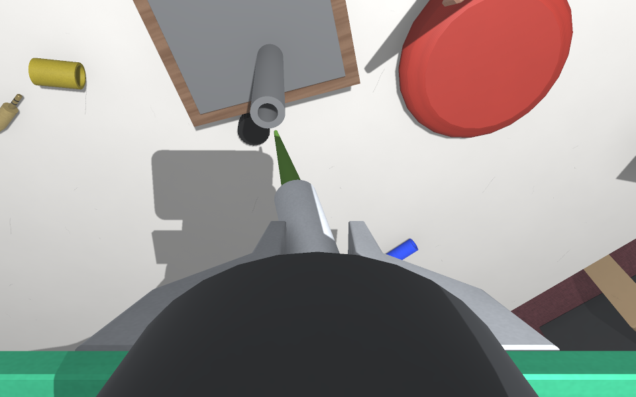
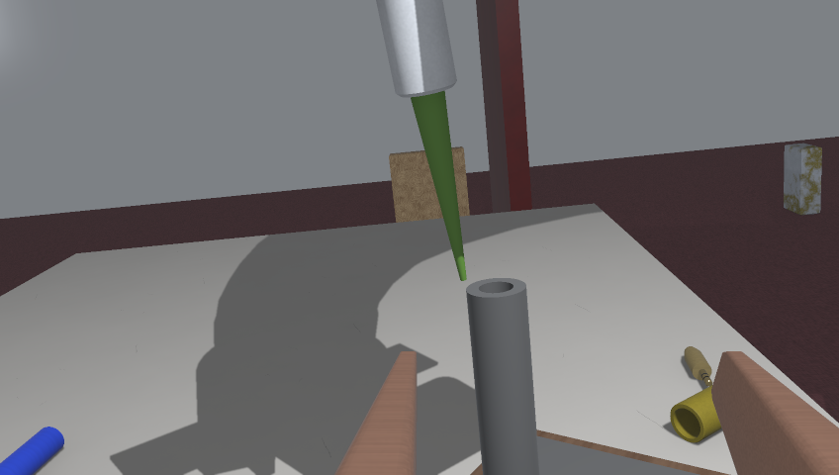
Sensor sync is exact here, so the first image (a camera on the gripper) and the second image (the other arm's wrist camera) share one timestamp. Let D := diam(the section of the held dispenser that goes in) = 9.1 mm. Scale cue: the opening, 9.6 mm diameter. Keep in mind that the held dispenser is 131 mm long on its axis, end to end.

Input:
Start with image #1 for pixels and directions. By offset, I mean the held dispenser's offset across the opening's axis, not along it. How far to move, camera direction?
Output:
9.0 mm toward the camera.
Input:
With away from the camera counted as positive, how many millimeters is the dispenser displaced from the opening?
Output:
9.0 mm
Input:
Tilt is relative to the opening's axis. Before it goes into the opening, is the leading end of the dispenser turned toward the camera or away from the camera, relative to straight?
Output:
away
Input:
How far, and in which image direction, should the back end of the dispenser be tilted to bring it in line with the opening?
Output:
8° to the left
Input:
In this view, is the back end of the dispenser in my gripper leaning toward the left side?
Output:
No
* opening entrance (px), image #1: (267, 112)
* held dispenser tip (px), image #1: (275, 131)
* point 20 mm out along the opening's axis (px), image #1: (266, 133)
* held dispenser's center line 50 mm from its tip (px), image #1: (293, 190)
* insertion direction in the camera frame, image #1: [-0.08, -0.60, 0.80]
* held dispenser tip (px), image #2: (463, 279)
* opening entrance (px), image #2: (496, 287)
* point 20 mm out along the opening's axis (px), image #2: (490, 216)
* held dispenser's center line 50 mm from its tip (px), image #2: (429, 104)
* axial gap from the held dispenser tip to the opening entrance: 1.5 mm
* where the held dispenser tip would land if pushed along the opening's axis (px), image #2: (464, 284)
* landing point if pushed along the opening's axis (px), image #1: (275, 130)
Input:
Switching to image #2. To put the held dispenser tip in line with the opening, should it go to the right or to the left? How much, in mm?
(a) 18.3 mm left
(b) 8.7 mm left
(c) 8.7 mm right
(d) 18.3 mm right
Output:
c
